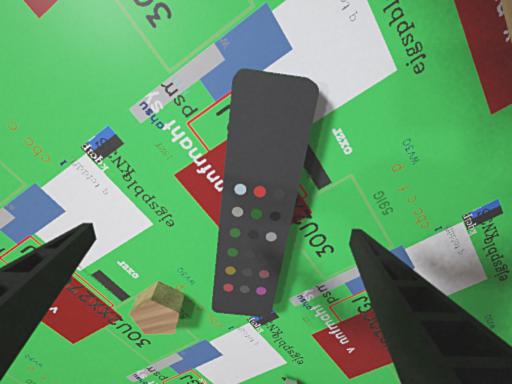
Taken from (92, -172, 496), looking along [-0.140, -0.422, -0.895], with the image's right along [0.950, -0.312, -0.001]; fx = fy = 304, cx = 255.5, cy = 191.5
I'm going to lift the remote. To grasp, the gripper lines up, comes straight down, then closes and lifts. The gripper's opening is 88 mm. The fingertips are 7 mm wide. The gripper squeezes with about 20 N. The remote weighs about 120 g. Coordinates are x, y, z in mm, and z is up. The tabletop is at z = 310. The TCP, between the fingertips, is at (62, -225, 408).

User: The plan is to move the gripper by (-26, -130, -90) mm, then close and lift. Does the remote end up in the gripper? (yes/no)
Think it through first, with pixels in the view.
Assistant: Open fingertips: (206, 305) and (316, 307)
Their height above the table: 8 mm
Way in: clear.
The fingers overlap it by 10 mm from their tips.
They only catch its edge, so the first finger pushes it aside.
Answer: no

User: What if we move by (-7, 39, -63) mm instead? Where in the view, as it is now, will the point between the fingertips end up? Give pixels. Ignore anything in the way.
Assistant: (192, 98)
